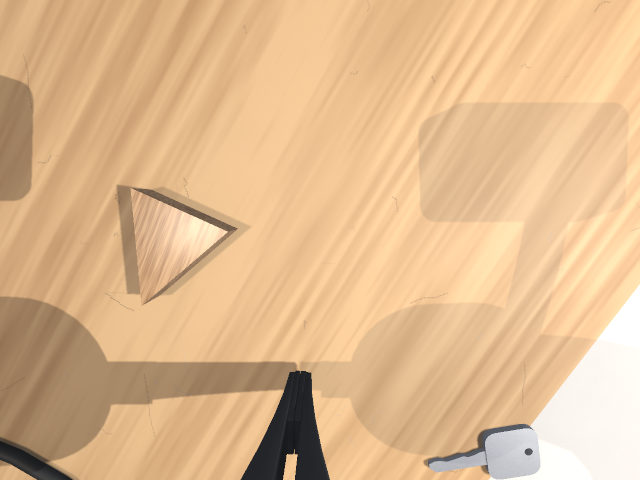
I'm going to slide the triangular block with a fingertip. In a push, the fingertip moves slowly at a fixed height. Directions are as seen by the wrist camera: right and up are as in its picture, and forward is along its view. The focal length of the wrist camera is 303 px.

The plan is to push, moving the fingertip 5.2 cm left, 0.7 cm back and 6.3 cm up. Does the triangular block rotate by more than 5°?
No

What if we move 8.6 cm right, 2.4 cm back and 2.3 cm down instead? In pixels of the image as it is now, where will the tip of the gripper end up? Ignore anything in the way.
[515, 472]

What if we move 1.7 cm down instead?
[300, 420]

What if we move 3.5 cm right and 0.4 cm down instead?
[375, 392]
